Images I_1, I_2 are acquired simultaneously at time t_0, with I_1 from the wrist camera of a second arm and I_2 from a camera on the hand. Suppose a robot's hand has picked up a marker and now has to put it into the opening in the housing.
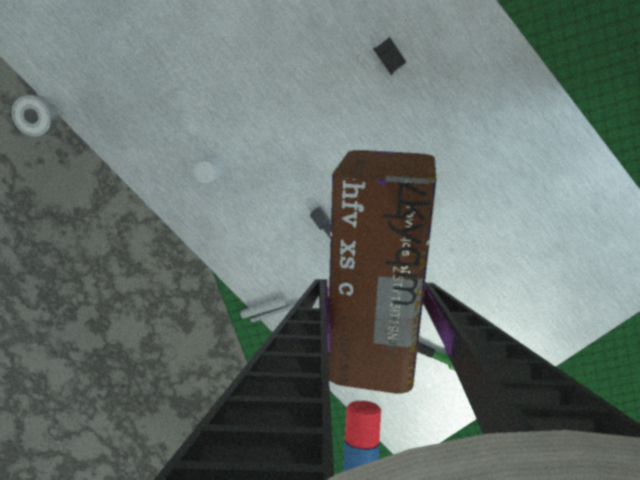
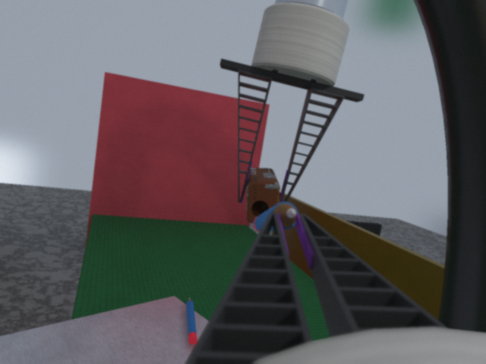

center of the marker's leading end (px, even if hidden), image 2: (261, 223)
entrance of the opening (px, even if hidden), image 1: (367, 348)
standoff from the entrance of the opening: 29.0 mm
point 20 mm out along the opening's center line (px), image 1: (364, 393)
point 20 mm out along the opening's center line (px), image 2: (261, 215)
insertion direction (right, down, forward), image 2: [0.00, -0.21, 0.98]

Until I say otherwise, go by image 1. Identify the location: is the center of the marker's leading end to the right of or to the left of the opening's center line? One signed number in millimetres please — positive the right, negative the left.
0.2
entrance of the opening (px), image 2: (260, 208)
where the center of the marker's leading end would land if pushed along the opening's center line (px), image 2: (259, 213)
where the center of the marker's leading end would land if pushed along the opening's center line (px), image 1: (368, 342)
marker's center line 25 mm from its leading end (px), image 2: (264, 222)

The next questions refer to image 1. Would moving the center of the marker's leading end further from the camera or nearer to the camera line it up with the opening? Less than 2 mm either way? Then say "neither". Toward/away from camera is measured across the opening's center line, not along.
nearer

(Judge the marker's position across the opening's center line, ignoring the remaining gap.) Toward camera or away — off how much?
4.1 mm away from the camera.
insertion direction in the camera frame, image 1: [0.02, -0.93, -0.37]
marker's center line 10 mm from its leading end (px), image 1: (362, 430)
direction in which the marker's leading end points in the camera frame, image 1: [0.06, -1.00, -0.02]

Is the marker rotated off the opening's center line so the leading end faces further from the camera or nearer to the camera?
further

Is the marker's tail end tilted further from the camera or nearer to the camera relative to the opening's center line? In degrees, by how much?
nearer, 21°
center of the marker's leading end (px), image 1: (364, 405)

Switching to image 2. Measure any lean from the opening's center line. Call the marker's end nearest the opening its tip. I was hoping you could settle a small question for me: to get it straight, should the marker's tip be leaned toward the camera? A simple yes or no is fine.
Yes

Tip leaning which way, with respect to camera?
Away from the camera.

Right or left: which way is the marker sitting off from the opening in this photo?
left
